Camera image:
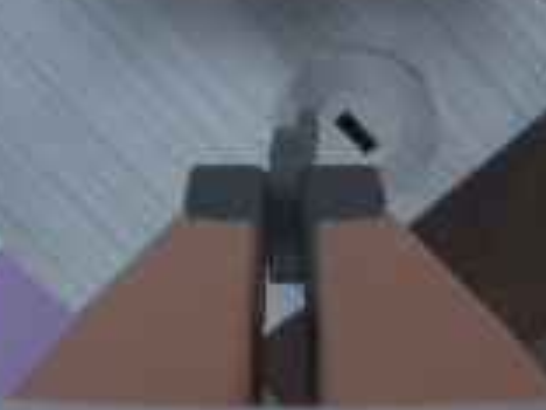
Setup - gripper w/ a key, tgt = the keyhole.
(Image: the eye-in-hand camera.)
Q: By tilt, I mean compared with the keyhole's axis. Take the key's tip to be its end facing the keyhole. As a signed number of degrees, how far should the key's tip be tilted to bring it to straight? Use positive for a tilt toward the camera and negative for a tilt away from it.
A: +5.4°
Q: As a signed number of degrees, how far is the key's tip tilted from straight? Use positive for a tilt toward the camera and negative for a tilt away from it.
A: -5.4°
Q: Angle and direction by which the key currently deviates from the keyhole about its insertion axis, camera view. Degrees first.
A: 41.8° clockwise
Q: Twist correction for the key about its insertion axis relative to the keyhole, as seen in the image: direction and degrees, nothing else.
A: counterclockwise 41.8°
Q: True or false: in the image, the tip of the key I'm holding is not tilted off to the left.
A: True
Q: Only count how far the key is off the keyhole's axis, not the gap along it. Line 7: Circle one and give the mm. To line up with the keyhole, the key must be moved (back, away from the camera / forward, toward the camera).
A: Back, away from the camera, 3 mm
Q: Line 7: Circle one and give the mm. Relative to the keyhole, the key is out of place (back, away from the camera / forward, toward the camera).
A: Forward, toward the camera, 3 mm
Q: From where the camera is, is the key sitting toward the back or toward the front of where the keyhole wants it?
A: front
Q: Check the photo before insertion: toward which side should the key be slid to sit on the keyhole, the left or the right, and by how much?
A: The right, 7 mm
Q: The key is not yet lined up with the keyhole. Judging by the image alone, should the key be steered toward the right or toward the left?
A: Toward the right
